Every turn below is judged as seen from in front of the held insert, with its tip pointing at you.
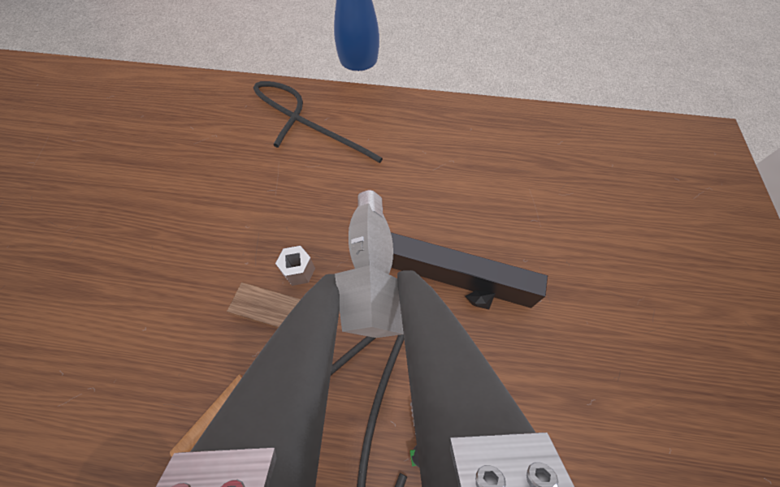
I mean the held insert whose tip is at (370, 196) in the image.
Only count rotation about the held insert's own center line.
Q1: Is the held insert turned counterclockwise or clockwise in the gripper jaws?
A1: clockwise
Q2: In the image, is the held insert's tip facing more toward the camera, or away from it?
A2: away
